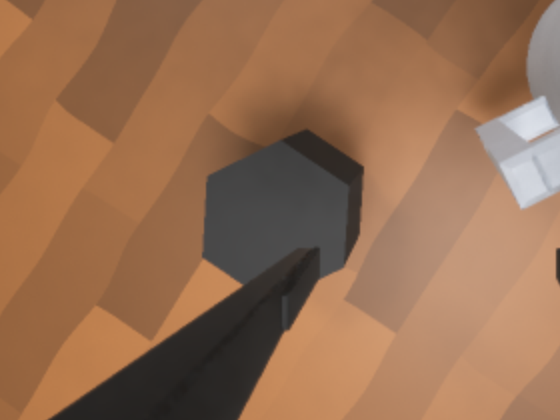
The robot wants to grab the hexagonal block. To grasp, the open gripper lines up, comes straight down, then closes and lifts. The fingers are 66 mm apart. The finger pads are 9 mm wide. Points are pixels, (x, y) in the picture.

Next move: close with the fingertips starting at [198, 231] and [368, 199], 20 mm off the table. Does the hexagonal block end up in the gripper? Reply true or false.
true
